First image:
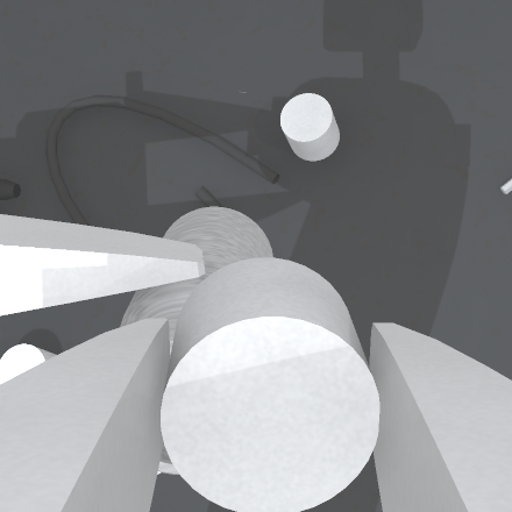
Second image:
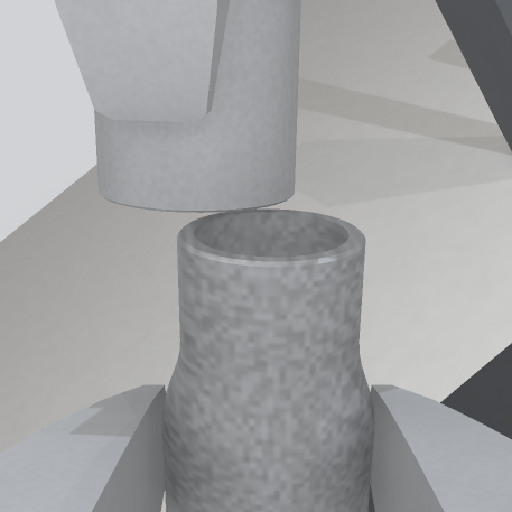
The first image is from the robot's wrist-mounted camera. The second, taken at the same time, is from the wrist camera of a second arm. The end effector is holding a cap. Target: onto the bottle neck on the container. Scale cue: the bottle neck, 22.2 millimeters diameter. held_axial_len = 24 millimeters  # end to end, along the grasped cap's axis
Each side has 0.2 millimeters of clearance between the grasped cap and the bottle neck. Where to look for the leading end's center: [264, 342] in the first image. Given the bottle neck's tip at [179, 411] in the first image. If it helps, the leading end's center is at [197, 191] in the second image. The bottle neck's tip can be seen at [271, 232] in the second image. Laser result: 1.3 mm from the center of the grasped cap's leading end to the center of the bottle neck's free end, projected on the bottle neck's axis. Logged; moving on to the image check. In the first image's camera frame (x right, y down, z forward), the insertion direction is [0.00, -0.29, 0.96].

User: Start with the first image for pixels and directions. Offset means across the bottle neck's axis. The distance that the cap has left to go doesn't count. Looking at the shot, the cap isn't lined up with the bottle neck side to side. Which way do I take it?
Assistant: Left

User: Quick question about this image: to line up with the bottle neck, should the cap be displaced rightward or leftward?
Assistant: It should be displaced leftward.

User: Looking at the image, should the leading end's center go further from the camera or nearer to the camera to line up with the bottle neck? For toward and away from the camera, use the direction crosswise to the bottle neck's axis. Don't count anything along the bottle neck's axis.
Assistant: further

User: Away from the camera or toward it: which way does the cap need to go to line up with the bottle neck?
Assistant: away
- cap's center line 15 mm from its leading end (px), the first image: [268, 387]
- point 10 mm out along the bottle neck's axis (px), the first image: [171, 443]
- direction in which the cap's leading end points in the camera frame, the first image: [-0.05, -0.29, 0.95]
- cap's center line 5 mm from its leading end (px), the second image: [197, 153]
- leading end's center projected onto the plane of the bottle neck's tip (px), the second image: [197, 201]
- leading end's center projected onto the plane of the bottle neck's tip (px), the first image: [264, 339]
